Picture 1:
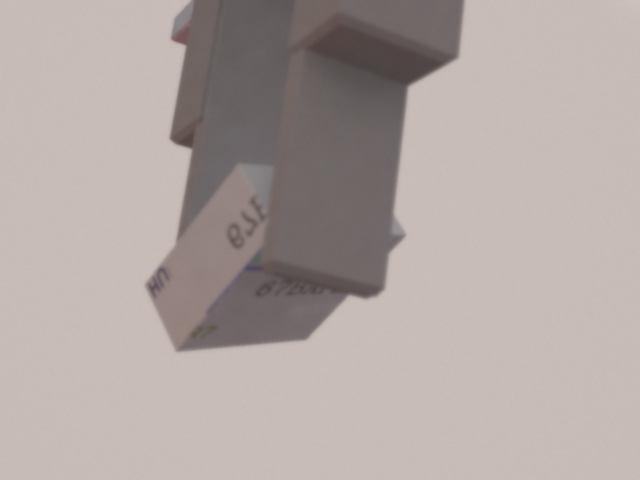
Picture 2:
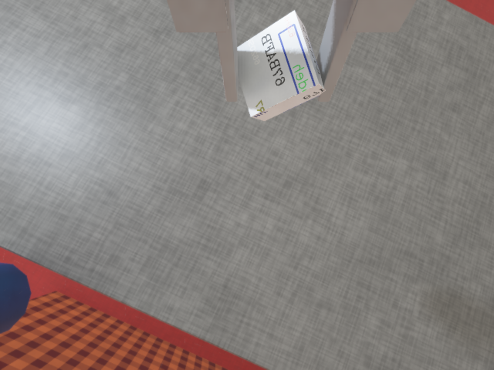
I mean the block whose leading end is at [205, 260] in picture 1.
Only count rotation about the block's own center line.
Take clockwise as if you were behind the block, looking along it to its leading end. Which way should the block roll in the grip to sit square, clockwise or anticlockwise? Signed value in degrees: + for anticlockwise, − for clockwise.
+28
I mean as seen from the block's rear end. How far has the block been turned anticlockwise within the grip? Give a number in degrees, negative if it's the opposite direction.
-28
